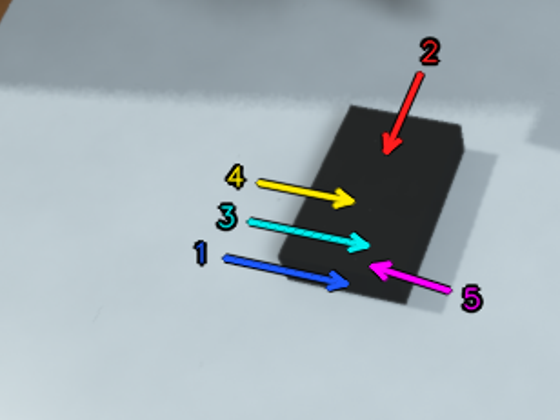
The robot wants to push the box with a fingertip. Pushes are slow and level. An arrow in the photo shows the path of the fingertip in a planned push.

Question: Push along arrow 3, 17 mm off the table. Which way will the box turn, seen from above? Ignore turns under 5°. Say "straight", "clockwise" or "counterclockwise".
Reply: counterclockwise
